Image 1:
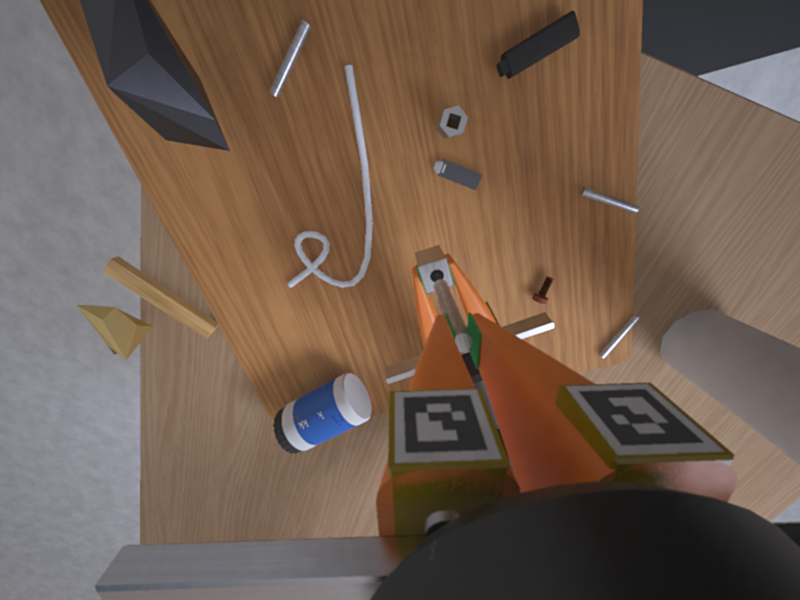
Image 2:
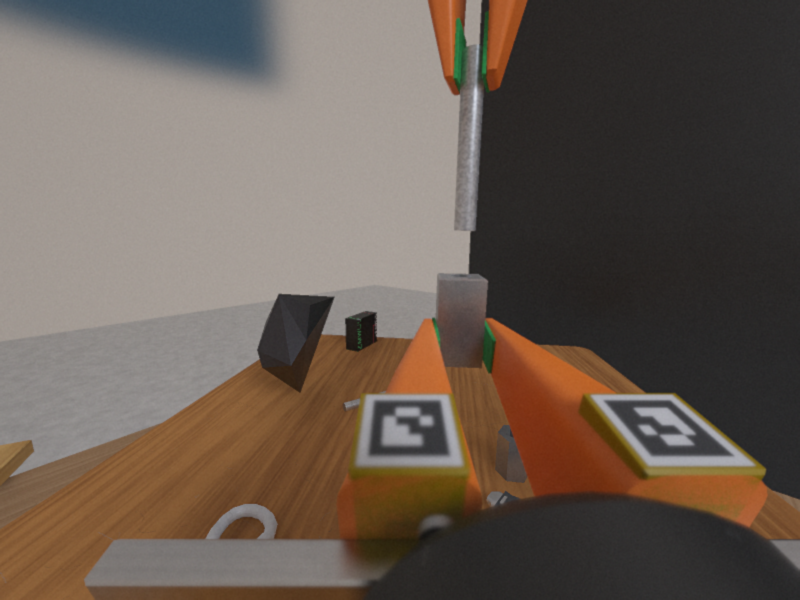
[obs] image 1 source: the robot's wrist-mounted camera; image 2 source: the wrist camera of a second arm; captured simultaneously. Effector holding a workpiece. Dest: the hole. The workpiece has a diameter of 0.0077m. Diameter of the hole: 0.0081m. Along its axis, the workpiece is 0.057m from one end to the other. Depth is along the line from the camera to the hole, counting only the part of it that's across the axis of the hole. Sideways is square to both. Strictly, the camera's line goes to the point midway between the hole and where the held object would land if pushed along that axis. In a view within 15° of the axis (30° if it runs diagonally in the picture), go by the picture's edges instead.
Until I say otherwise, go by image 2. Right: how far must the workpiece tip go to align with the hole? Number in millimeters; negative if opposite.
0.0

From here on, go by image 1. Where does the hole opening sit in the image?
(437, 276)

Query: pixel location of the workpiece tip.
(440, 286)

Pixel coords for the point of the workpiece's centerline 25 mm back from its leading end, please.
(448, 306)

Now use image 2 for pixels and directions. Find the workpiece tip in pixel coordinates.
(464, 230)

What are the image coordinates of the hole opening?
(462, 275)

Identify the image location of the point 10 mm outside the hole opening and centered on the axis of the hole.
(463, 248)

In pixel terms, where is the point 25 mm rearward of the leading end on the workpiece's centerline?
(468, 156)

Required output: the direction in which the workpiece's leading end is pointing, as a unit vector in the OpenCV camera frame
[-0.02, 0.98, 0.19]

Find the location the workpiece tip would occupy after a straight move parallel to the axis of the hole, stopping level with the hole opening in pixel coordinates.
(462, 275)

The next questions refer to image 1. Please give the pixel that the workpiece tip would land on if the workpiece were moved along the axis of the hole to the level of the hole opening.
(437, 276)
